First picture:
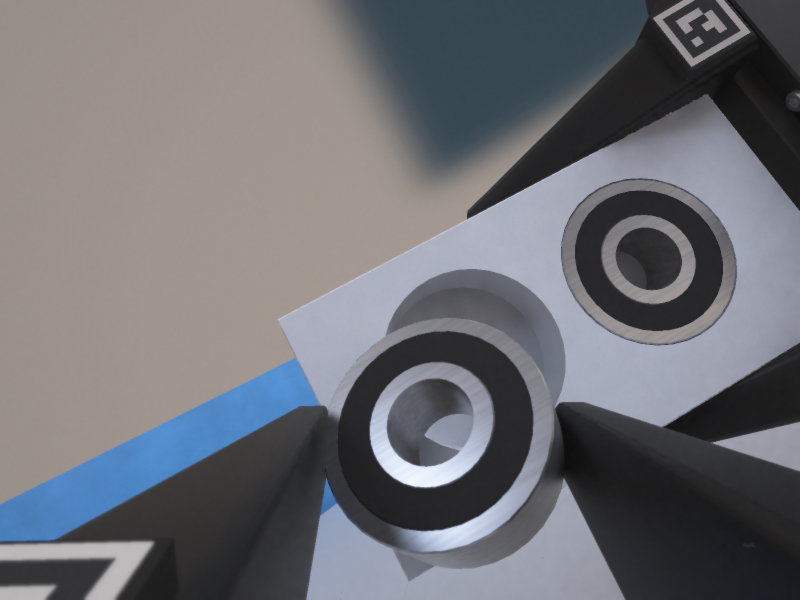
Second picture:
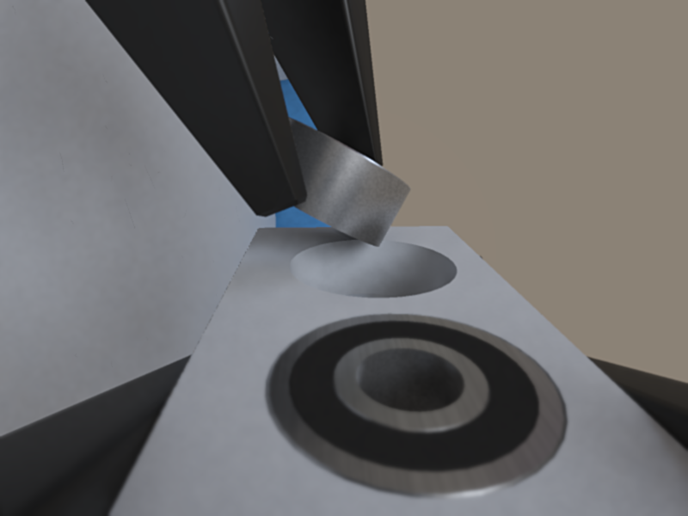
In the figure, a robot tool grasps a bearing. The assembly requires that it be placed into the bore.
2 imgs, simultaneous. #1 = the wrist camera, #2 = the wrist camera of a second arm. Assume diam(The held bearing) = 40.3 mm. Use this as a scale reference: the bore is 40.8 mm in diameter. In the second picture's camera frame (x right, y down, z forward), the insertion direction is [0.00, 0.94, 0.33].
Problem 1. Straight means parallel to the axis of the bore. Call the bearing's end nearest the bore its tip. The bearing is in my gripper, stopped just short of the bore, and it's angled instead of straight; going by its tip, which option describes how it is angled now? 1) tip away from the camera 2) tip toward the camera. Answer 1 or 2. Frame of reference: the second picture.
2
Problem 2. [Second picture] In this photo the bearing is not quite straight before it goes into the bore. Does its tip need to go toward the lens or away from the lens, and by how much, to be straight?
Away from the lens, 11°
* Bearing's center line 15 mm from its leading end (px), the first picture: [432, 424]
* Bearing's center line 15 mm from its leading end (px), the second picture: [339, 160]
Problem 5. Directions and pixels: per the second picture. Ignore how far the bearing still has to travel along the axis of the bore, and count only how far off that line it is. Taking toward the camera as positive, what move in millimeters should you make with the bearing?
13.6 mm
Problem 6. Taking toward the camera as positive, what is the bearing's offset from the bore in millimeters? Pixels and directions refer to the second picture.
-13.6 mm
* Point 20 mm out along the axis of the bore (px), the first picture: [489, 343]
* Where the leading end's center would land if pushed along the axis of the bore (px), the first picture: [451, 448]
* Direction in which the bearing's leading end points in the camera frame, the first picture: [0.36, 0.54, 0.76]
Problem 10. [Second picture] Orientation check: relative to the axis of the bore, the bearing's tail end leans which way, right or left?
Right
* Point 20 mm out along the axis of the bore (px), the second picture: [374, 182]
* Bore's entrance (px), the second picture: [372, 263]
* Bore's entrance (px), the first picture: [473, 356]
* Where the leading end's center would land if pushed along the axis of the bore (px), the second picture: [314, 246]
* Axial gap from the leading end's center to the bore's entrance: 10.2 mm
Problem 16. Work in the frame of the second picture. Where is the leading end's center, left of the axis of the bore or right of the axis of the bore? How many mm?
Left, 15.2 mm
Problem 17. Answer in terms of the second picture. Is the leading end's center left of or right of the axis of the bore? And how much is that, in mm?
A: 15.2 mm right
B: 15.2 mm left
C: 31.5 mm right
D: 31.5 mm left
B
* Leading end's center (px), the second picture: [313, 210]
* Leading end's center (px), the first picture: [456, 451]
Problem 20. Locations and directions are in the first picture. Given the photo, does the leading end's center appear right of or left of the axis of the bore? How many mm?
Left, 5.5 mm
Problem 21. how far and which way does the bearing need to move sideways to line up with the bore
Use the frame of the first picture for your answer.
5.5 mm right
